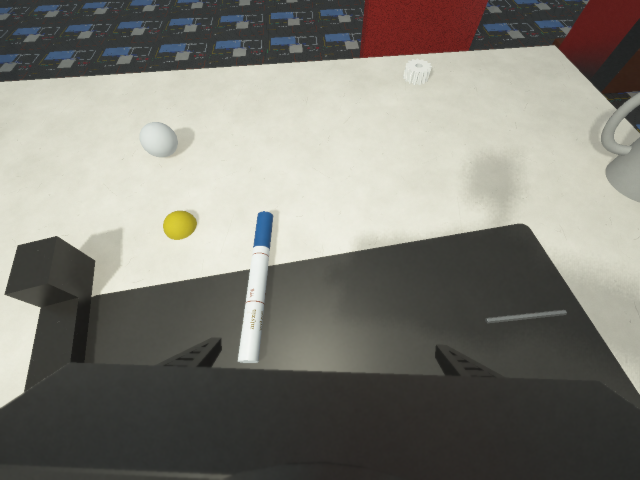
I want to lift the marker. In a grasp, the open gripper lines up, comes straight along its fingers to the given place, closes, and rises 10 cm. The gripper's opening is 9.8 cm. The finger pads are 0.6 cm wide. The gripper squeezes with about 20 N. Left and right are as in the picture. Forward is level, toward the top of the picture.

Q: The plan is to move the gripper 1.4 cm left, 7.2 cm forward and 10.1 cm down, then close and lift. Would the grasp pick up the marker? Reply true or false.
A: false

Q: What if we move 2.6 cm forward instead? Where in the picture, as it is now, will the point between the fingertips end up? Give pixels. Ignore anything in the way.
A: [326, 292]

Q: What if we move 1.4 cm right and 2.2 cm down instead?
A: [353, 354]

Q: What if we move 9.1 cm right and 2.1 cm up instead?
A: [560, 336]

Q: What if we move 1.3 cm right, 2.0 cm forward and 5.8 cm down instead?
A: [345, 331]
